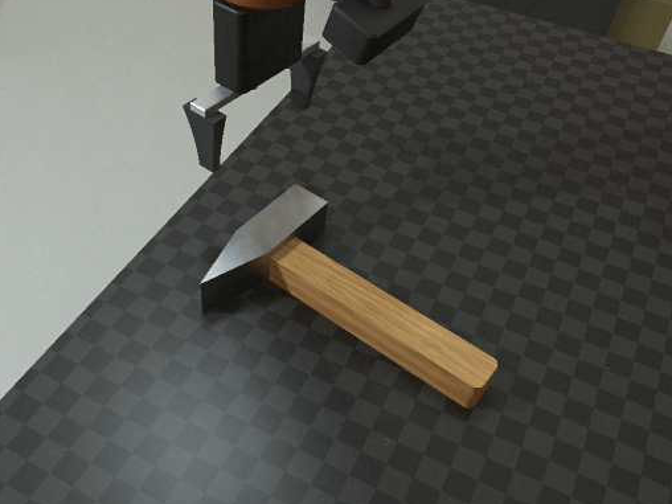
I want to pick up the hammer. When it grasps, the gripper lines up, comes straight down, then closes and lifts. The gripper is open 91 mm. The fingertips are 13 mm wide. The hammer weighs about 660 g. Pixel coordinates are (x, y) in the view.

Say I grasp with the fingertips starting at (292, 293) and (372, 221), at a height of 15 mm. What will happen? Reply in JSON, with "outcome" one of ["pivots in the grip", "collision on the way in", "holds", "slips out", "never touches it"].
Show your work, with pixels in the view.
Way in: clear.
The fingers overlap it by 7 mm from their tips.
Width at the pads: 31 mm
Once gripped, the pads press on it about 15° from head-on.
Weight: about 660 g
Center of mass: (277, 247), 34 mm horizontally from the middle of where it's gripped
That's more twist than the pads can resist.
Answer: {"outcome": "pivots in the grip"}
